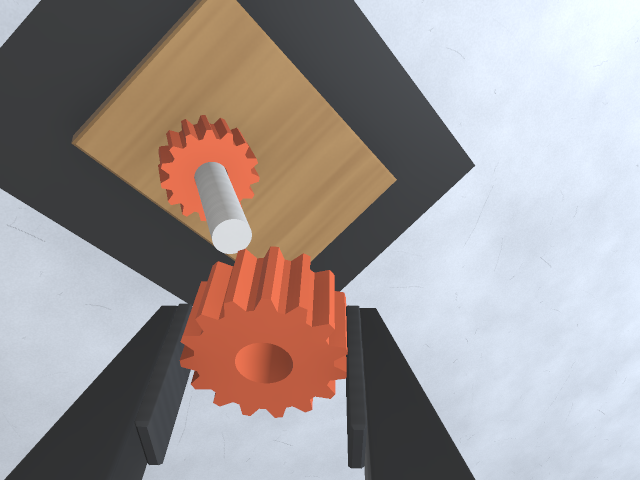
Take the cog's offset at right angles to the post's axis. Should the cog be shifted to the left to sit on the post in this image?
Yes

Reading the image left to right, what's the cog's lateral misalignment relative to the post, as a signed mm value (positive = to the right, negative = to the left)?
+2.5 mm

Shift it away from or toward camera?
Toward

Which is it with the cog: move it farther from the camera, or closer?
Move it closer to the camera, 0.9 mm.

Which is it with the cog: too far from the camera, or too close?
Too far from the camera, 0.9 mm.

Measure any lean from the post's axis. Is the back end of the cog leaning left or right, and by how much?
Left, 19.3°

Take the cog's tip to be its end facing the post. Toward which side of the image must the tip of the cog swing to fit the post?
Left
